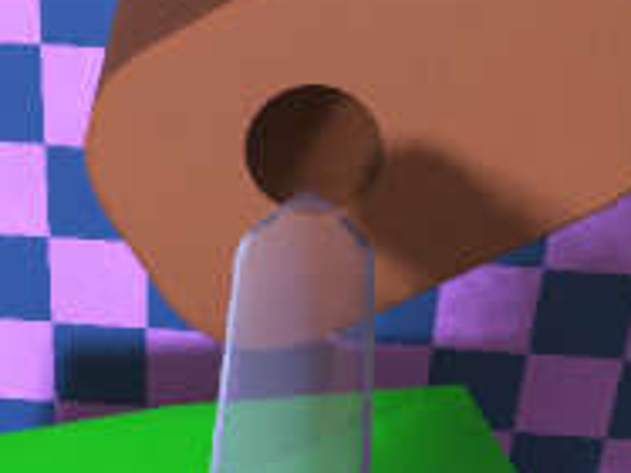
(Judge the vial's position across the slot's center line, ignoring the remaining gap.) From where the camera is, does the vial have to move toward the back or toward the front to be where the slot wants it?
back
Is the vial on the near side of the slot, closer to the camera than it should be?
Yes
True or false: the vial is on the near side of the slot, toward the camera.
True
